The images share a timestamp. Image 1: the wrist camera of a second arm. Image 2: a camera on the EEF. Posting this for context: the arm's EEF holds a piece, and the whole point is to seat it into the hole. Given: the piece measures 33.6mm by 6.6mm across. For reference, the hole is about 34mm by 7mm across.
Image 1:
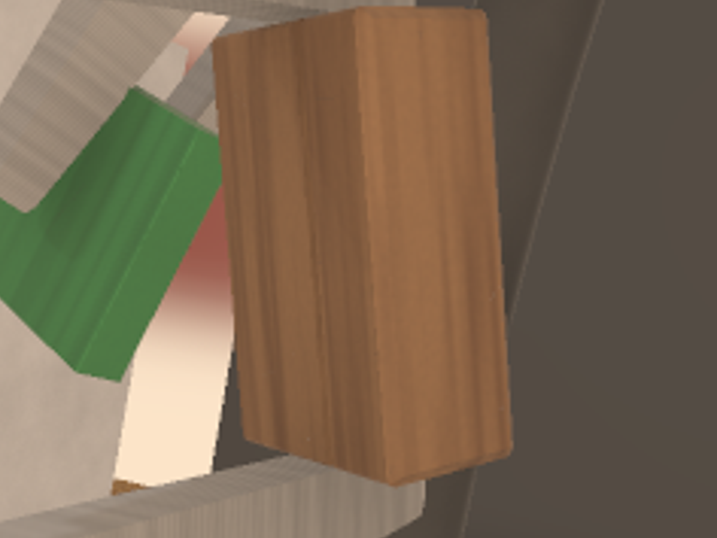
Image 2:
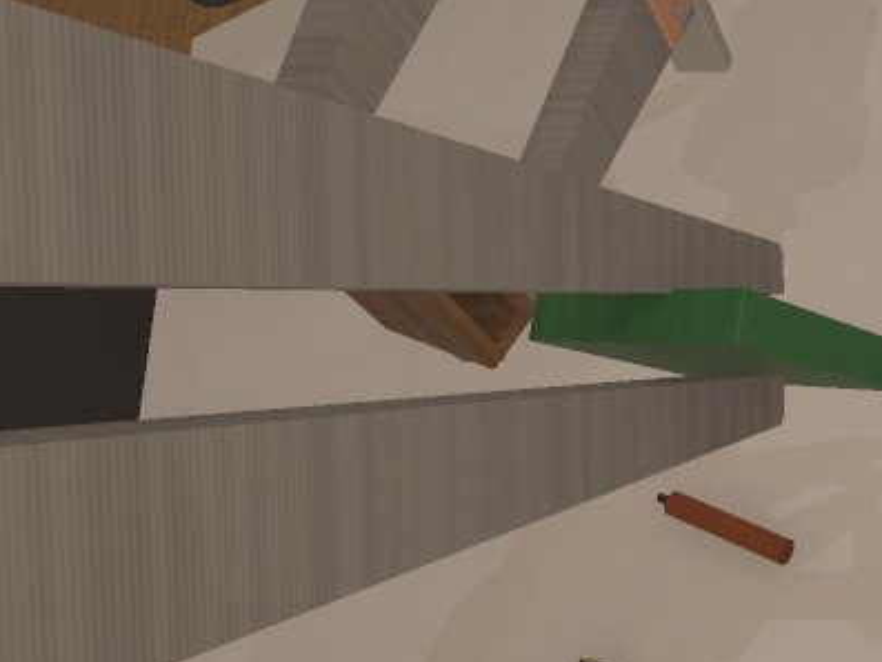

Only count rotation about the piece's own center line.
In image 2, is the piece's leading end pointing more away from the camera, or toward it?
away
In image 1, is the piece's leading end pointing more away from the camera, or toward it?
toward
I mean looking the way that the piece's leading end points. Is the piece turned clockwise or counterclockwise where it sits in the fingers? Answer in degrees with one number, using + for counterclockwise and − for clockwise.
-13
